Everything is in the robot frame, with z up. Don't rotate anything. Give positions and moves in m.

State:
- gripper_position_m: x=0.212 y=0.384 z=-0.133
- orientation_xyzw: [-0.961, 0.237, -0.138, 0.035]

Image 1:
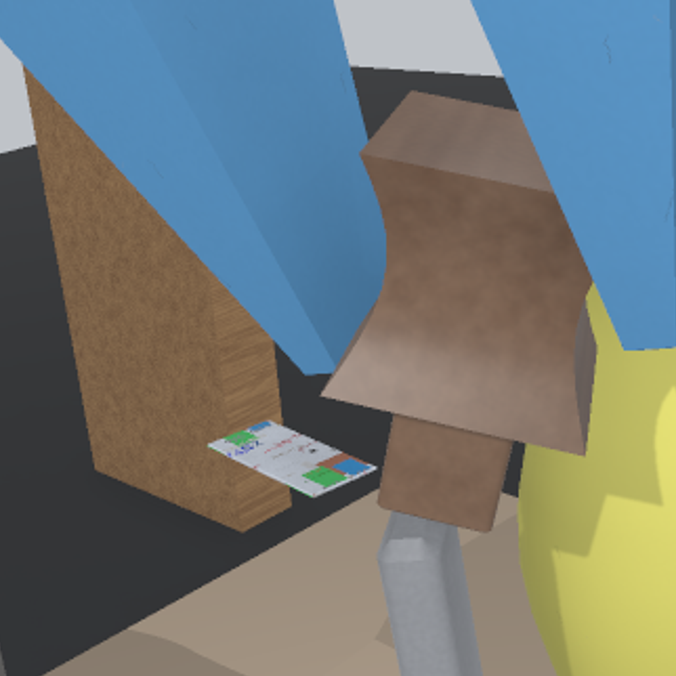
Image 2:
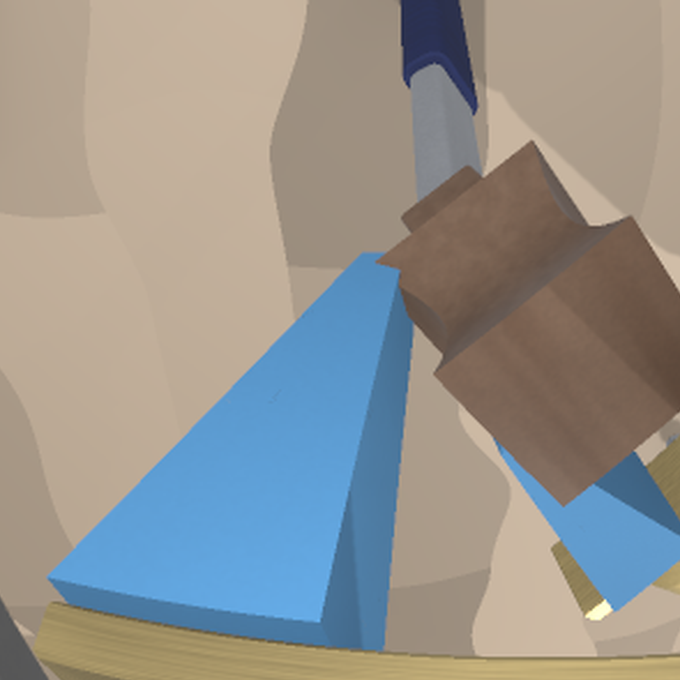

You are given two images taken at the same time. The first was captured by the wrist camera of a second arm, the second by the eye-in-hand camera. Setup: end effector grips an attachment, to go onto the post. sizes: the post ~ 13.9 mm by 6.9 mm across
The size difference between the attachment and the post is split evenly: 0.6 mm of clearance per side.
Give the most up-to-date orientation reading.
[-0.961, 0.237, -0.138, 0.035]
